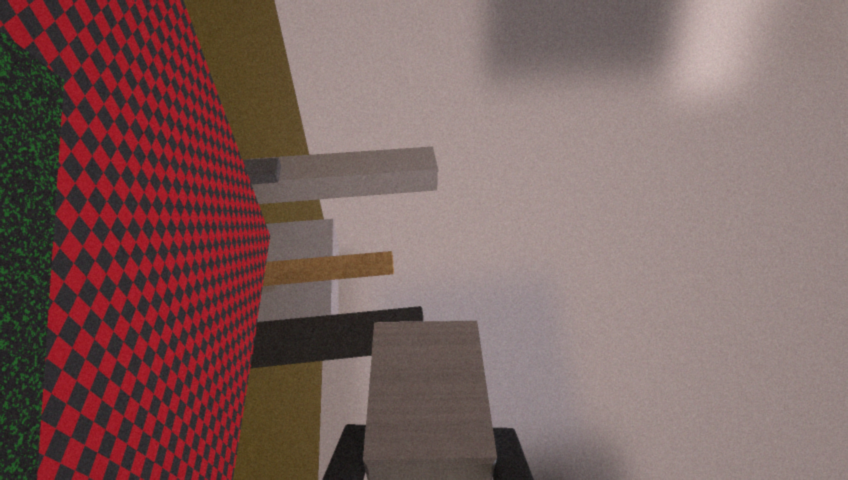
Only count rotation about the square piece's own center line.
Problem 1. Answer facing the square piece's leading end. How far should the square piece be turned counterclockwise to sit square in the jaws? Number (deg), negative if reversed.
0
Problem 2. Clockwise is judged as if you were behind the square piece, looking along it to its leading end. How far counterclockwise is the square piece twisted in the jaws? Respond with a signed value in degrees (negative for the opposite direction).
0
